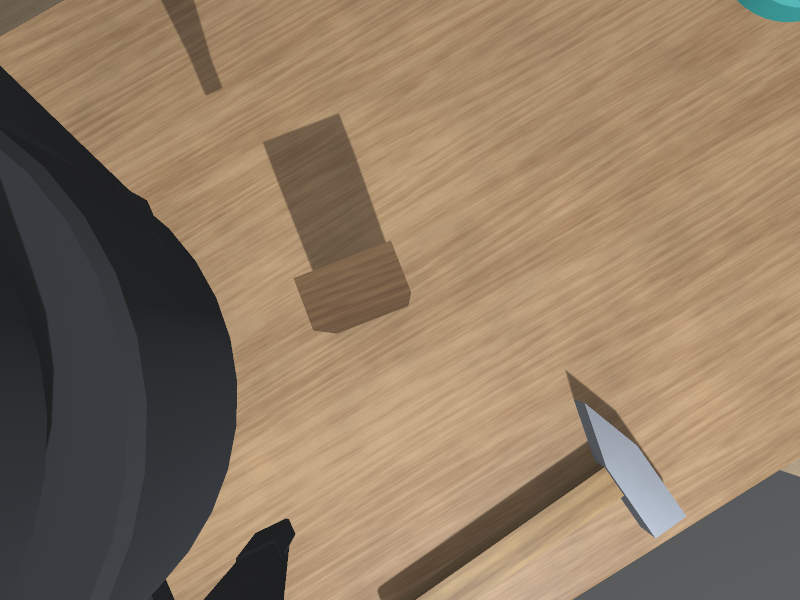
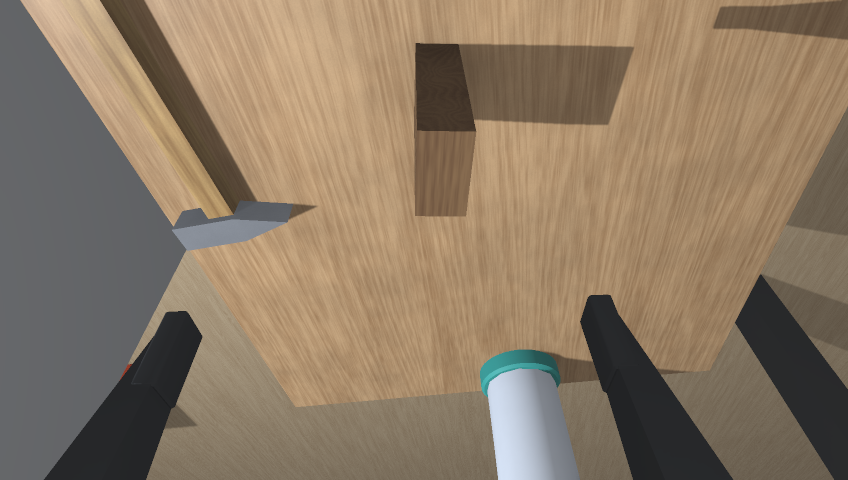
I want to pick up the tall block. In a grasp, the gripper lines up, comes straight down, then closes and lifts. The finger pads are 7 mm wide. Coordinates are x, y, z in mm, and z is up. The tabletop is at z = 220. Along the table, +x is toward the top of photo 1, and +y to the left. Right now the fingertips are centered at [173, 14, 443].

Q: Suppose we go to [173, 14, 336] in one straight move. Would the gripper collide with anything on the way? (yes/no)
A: no
